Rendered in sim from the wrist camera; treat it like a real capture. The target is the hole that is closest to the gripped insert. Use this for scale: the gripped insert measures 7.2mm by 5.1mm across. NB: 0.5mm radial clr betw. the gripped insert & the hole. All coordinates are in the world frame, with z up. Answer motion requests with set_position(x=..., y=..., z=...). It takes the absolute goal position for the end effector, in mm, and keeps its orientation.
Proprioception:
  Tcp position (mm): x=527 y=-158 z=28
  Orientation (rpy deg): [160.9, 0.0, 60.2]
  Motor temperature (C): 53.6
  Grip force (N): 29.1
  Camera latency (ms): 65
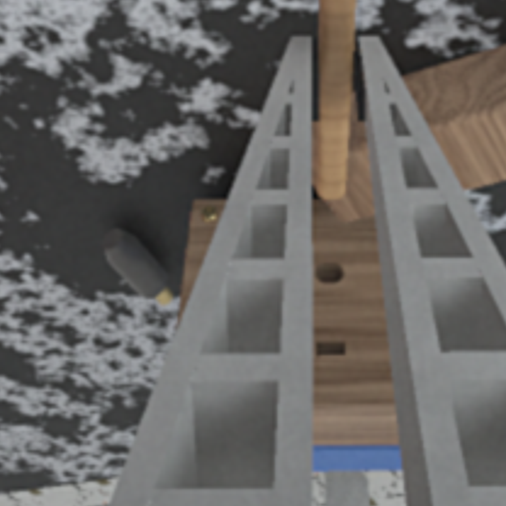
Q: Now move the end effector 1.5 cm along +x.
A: set_position(x=542, y=-158, z=28)

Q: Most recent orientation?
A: [160.9, 0.0, 60.2]
